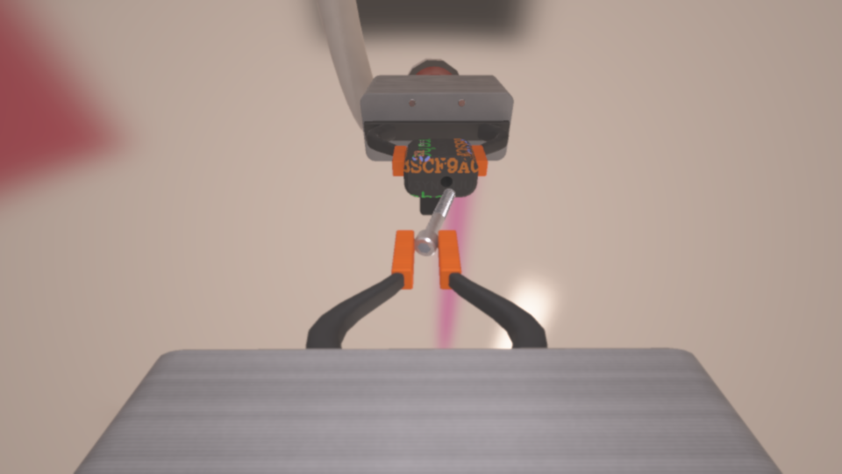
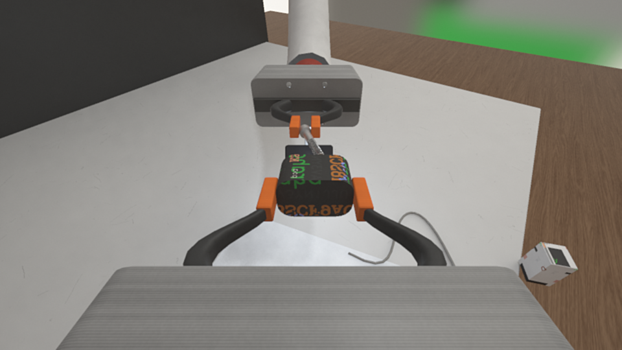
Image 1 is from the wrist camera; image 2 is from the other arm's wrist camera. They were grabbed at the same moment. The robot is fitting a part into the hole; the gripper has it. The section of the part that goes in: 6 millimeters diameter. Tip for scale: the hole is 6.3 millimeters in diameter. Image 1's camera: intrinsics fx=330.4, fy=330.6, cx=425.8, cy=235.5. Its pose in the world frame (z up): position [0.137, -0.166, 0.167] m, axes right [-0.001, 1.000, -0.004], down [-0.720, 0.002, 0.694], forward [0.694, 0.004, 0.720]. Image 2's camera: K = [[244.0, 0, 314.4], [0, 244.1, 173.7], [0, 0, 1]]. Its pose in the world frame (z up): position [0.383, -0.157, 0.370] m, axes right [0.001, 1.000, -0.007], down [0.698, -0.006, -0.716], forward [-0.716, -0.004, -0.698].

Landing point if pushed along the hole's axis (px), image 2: [320, 170]
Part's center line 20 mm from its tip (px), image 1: [438, 216]
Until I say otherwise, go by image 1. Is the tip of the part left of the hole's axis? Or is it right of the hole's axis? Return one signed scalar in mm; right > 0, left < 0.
0.7
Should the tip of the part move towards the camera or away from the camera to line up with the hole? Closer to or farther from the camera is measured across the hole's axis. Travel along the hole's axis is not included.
Away
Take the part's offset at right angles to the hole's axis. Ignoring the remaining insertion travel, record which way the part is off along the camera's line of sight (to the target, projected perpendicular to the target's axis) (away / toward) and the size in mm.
Toward, 1.5 mm
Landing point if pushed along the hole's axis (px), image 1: [447, 179]
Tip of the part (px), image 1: [449, 193]
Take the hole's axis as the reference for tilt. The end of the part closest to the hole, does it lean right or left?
It leans right.
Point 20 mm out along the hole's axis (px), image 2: [319, 151]
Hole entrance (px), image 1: [446, 181]
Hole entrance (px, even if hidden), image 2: [319, 168]
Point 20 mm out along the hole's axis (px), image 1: [448, 201]
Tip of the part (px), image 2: [320, 157]
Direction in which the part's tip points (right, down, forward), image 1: [0.29, -0.59, 0.75]
